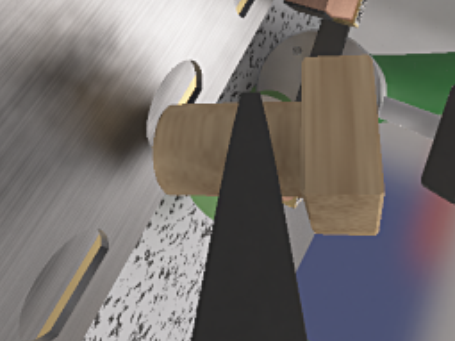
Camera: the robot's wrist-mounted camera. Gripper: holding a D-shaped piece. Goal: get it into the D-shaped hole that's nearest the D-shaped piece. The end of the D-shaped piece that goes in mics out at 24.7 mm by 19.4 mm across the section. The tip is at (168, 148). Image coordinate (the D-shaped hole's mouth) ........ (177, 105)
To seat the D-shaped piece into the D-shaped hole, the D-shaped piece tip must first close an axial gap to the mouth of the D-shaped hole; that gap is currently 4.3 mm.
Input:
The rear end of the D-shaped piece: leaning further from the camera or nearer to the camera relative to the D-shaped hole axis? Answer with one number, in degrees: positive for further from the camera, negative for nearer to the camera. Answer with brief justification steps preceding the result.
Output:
If it were straight, the D-shaped piece would be seen about 63° from end-on
It's seen about 69° from end-on
Its rear end leans 69 - 63 = 6° further from the camera, so its tip points nearer to the camera
So: 6

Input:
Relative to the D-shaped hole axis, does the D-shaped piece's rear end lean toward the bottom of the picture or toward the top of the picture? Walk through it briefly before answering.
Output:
Tip at (168, 148)
50 mm back along its center line: (351, 148)
If it were straight, that would be at (340, 223)
The difference has a component of 74.5 px toward the top of the picture
At about 4.1 px/mm, that's 74.5 / 4.1 = 18.2 mm
Its rear end leans asin(18.2 / 50) = 21° that way, so its tip points toward the bottom of the picture
So: up

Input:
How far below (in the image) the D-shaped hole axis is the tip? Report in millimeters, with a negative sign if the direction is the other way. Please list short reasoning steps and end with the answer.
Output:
Tip at (168, 148), D-shaped hole at (177, 105)
Gap along the axis ≈ 4.3 mm
Pushed straight in, it lands at (156, 143)
Its miss has a component of 43.0 px toward the bottom of the picture
Scale that way ≈ 3.55 px/mm
Offset = 43.0 / 3.55 = 12.1 mm
So: 12.1
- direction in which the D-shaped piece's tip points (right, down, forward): [-0.98, 0.05, 0.20]
